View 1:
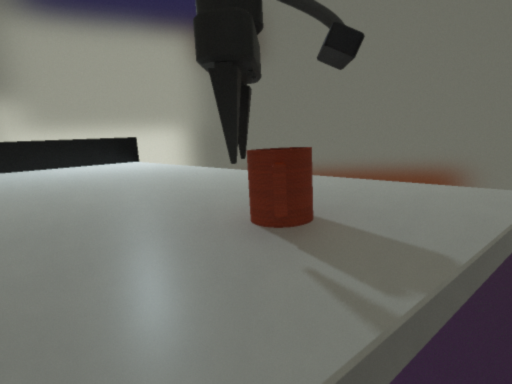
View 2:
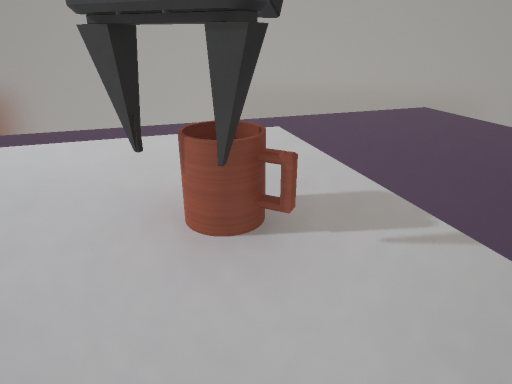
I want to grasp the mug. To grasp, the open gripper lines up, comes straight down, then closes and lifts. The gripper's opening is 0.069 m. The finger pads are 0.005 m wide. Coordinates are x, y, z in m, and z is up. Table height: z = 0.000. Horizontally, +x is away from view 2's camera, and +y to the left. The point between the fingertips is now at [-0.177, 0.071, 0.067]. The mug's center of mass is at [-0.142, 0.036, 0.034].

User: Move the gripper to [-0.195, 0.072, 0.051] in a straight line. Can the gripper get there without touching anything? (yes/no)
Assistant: yes
